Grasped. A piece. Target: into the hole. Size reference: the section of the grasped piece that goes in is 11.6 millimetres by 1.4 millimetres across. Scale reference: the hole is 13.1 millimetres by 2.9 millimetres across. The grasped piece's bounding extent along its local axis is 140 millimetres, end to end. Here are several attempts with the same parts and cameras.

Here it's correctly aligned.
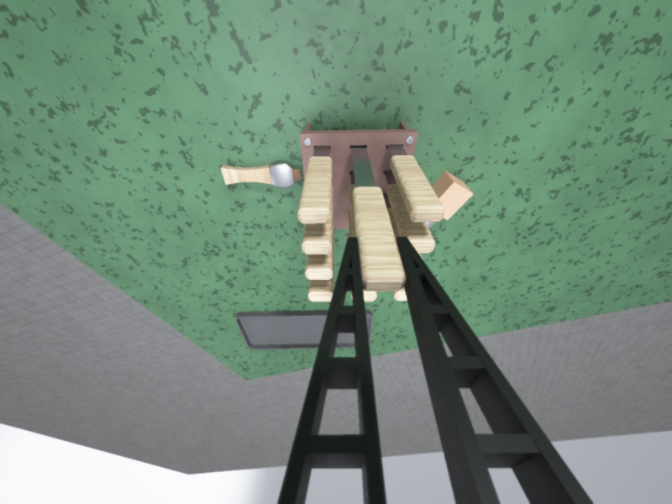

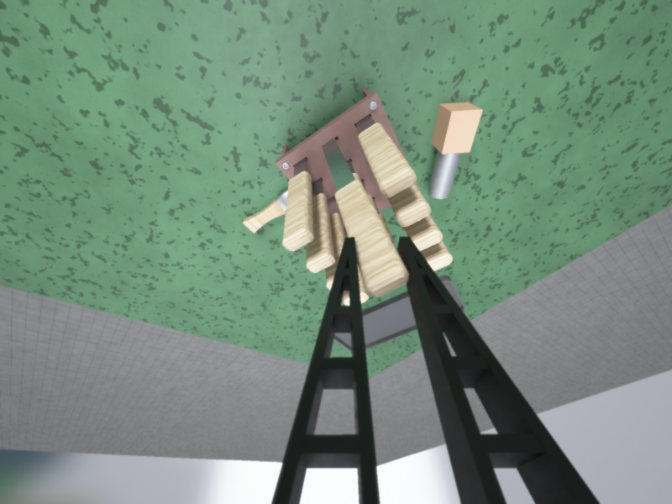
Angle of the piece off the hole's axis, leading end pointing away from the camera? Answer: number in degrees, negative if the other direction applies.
-2
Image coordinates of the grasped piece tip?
(328, 142)
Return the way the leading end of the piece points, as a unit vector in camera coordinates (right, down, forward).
[-0.18, -0.67, 0.72]

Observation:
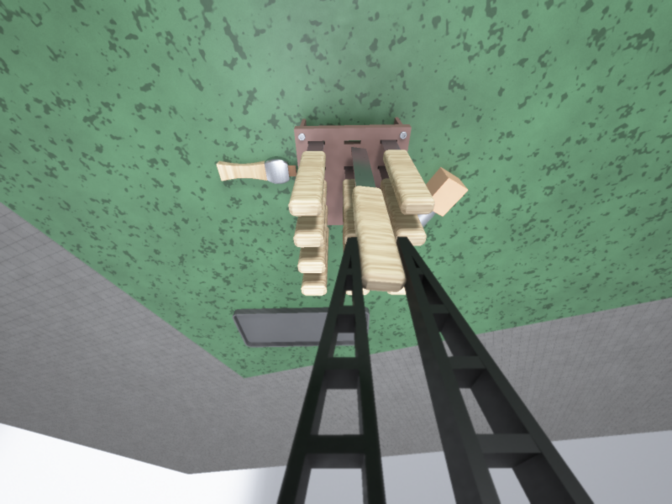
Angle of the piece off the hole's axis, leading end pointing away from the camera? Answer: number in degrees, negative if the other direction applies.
0
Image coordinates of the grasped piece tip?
(358, 148)
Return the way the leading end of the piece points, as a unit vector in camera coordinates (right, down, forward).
[0.00, -0.65, 0.76]

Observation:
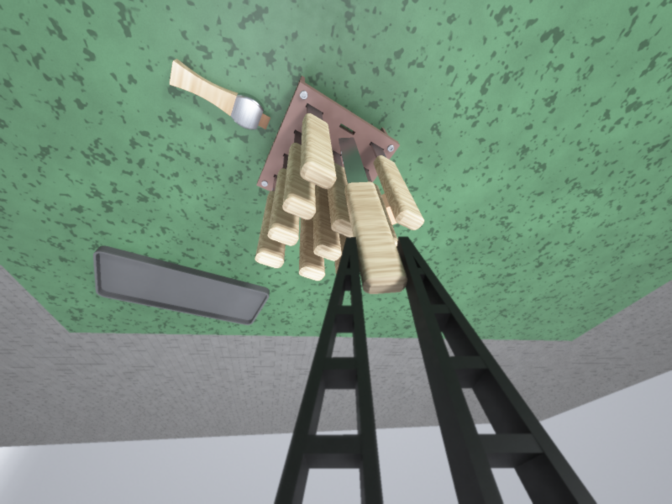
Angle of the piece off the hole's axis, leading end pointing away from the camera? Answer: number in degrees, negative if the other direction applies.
0
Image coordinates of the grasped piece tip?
(346, 138)
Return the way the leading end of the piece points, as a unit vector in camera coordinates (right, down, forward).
[-0.08, -0.70, 0.71]

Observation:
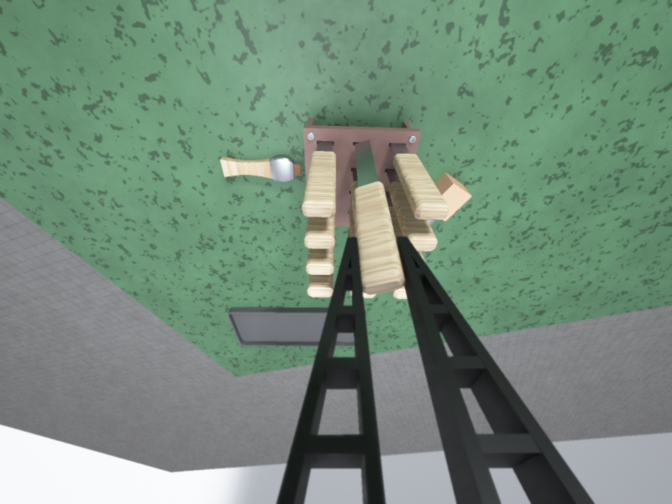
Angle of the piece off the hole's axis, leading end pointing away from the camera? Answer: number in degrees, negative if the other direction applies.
-2
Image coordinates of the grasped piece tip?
(362, 142)
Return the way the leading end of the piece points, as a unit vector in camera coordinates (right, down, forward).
[0.02, -0.68, 0.73]

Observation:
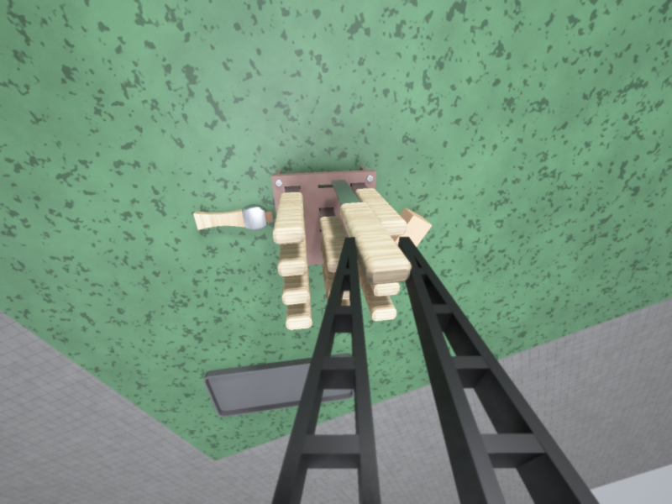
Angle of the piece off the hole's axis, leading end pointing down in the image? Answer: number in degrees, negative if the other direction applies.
0
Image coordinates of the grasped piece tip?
(337, 180)
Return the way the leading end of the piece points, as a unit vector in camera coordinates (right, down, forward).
[-0.12, -0.47, 0.87]
